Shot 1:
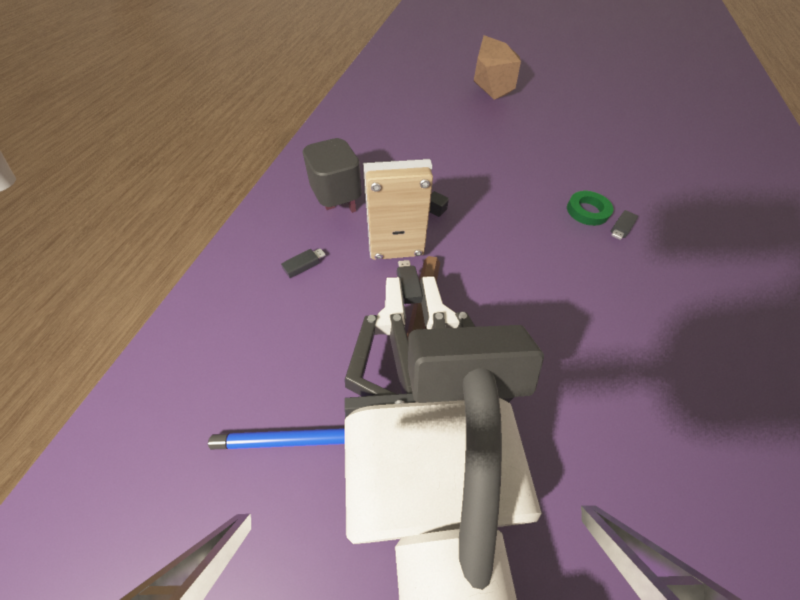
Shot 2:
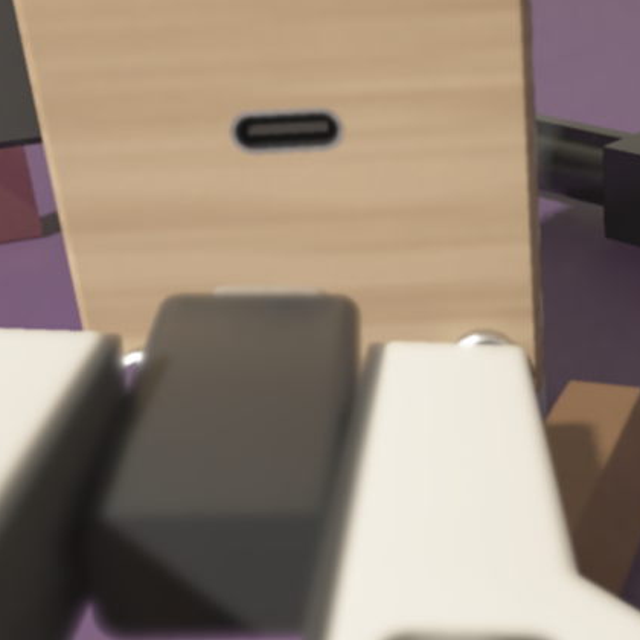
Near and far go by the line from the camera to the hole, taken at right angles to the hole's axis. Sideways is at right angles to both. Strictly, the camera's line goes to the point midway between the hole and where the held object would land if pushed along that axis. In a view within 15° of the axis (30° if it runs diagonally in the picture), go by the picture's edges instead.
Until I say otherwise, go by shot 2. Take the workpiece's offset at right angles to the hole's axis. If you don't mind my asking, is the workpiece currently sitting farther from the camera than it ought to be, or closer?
farther

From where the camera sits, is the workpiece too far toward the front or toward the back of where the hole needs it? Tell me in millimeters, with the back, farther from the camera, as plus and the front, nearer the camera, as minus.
+4.9 mm

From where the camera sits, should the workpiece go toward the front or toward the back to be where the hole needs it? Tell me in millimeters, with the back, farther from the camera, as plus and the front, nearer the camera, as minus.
-4.9 mm

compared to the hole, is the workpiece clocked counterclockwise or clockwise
clockwise

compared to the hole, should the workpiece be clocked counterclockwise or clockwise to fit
counterclockwise

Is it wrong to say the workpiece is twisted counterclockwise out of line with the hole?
Yes

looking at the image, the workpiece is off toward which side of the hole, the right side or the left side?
the right side

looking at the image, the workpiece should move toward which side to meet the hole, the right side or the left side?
the left side

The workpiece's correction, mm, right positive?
-3.3 mm

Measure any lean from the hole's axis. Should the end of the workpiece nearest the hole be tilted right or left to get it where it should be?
right

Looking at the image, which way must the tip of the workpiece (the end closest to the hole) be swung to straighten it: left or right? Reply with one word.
right

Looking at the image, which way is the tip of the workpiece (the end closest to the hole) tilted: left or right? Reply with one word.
left
